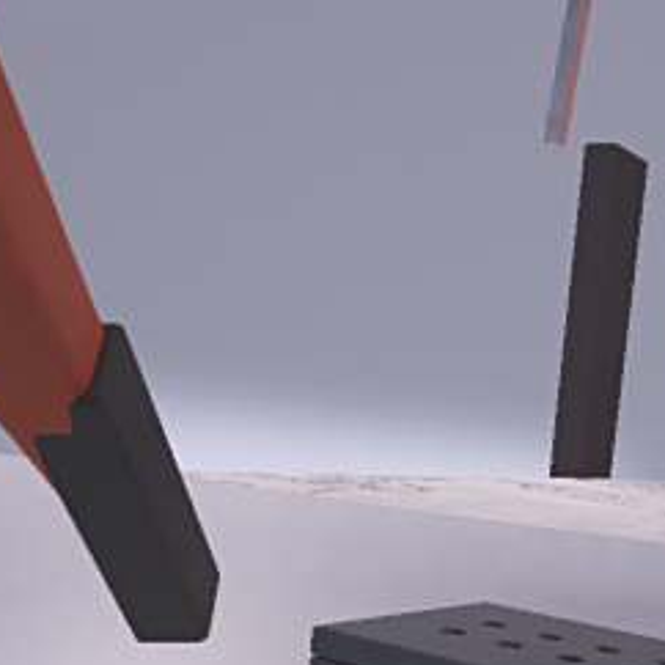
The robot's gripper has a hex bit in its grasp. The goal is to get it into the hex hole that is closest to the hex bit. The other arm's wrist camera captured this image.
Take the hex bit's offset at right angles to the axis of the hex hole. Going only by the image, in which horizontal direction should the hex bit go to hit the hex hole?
Leftward
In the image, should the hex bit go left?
Yes
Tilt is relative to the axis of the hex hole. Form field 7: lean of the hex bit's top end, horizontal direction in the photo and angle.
Right, 5°
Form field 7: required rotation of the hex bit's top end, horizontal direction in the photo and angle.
Left, 5°
